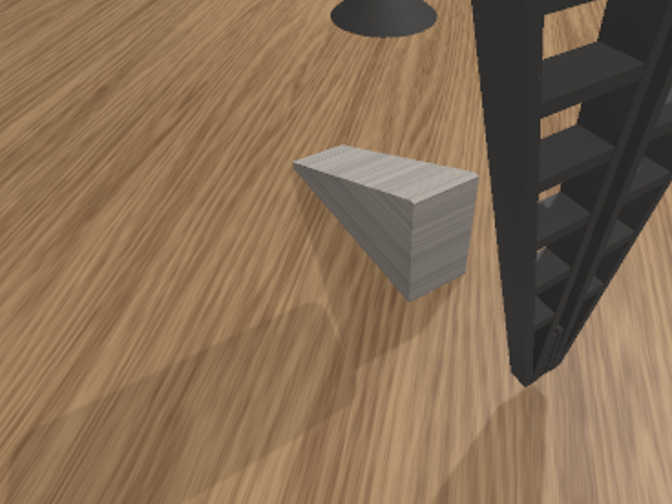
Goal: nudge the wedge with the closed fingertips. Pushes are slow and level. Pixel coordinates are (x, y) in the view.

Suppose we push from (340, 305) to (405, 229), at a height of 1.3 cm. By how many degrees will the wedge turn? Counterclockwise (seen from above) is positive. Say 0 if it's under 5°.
26
